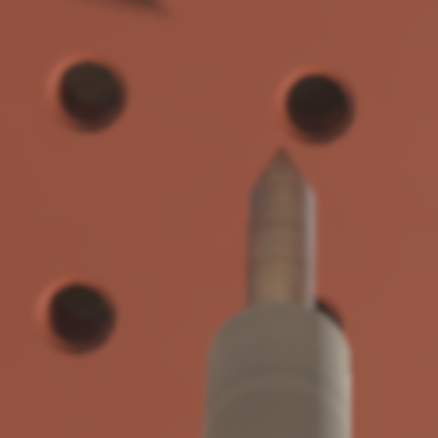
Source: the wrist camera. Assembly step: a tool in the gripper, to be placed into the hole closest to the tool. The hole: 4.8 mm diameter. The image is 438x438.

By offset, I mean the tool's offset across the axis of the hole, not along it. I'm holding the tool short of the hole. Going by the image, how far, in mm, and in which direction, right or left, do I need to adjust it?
2.3 mm, right
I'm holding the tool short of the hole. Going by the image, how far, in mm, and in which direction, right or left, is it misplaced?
2.3 mm, left
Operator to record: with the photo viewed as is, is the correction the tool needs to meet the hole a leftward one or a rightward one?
Rightward
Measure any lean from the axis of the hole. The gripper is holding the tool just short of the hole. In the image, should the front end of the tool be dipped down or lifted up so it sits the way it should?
down
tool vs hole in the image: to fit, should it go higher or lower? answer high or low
high
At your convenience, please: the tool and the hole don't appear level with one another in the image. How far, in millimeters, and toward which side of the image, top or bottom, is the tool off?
Toward the bottom, 1.5 mm
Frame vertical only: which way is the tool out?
Toward the bottom
